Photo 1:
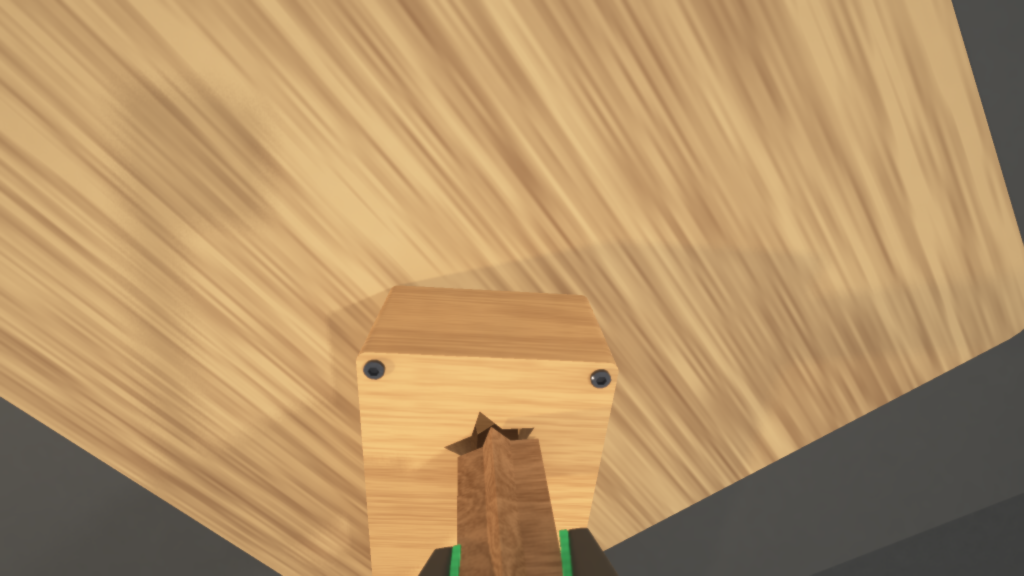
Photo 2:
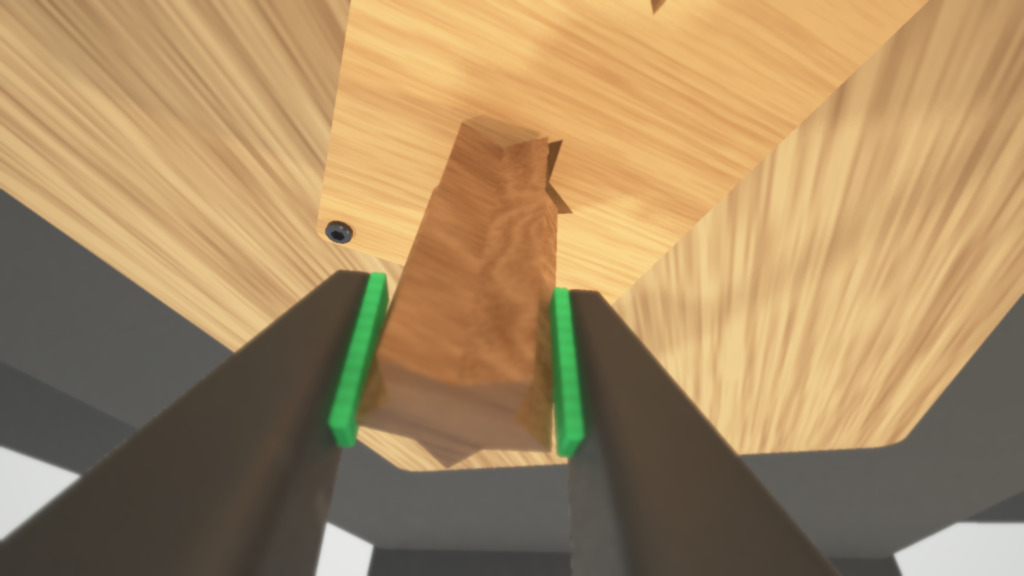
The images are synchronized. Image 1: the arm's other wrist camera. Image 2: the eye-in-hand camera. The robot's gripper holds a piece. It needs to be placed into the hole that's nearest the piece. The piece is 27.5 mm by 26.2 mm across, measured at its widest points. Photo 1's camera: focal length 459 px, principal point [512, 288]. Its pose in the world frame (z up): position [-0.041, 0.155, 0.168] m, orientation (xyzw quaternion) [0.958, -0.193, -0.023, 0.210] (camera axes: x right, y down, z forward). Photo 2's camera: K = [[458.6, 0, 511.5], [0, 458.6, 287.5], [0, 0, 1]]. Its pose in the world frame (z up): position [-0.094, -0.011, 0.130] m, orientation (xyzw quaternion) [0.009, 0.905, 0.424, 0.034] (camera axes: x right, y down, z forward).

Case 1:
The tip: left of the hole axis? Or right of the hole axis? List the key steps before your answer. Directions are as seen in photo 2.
Tip at [498, 181], hole at [508, 187]
Gap along the axis ≈ 1.6 mm
Pushed straight in, it lands at [498, 176]
Its miss has a component of 10.2 px left
Scale that way ≈ 4.62 px/mm
Offset = 10.2 / 4.62 = 2.2 mm
Final answer: left
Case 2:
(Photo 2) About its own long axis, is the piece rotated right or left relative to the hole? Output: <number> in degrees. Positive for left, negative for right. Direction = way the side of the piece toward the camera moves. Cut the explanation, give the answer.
-1
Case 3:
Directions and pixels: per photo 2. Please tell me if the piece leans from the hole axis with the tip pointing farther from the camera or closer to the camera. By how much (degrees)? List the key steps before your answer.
Tip at [498, 181]
50 mm back along its center line: [458, 379]
If it were straight, that would be at [472, 398]
The difference has a component of 15.6 px closer to the camera
At about 3.33 px/mm, that's 15.6 / 3.33 = 4.7 mm
Its rear end leans asin(4.7 / 50) = 5° that way, so its tip points farther from the camera
Final answer: 5° farther
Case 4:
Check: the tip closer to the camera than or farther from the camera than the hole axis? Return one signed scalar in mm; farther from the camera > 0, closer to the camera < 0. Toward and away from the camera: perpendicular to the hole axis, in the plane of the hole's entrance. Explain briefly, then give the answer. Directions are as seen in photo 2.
Photo 2: tip at [498, 181], hole at [508, 187]
Photo 1: tip at [500, 456], hole at [492, 448]
Let g be the gap along the axis, d the offset away from photo 2's camera, and s the offset to the right in photo 2
s ≈ -2.2 mm
In photo 2 it looks -1.1 mm out along the axis: 0.62 g + 0.79 d + 0.01 s = -1.1
In photo 1 it looks 2.5 mm out along the axis: 0.69 g - 0.7 d + 0.19 s = 2.5
Solving: g = 1.6 mm, d = -2.6 mm
Final answer: -2.6
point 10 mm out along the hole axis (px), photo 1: [492, 472]
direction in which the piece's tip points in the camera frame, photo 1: [-0.10, -0.48, 0.87]
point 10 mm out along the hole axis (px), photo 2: [505, 218]
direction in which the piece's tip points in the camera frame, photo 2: [0.09, -0.70, 0.71]
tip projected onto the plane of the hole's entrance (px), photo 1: [500, 453]
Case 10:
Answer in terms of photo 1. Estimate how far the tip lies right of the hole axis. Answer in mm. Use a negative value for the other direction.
2.8
